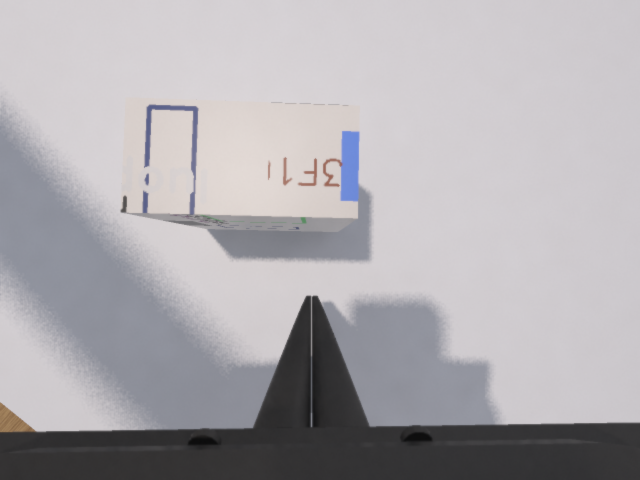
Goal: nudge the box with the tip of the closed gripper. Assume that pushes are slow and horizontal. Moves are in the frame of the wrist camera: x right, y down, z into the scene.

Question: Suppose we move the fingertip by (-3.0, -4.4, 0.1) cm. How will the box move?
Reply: It slides, and turns clockwise by about 20° (seen from above).
